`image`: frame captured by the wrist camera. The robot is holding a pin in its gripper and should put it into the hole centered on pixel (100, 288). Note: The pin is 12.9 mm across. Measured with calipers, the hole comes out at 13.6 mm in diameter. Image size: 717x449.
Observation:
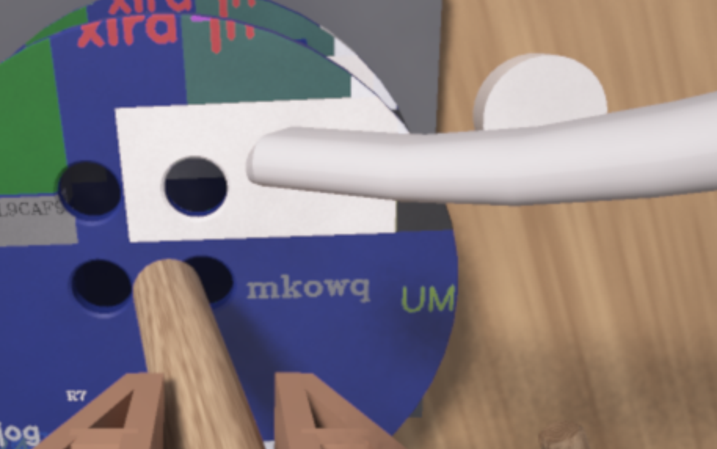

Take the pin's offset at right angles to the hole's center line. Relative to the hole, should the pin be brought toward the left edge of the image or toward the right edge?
It should be brought toward the left edge.
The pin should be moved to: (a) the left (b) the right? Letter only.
a
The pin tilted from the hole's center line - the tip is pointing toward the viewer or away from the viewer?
away
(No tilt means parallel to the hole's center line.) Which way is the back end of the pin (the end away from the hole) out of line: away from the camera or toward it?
Toward it
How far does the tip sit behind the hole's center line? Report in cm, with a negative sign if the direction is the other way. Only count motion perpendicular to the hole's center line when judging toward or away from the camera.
-1.78
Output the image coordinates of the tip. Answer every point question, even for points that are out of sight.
(166, 288)
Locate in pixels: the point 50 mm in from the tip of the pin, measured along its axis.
(209, 434)
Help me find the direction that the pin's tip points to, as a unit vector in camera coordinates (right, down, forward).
[-0.17, -0.33, 0.93]
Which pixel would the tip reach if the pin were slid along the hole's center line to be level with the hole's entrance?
(177, 236)
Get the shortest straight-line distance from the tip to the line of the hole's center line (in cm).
2.19 cm
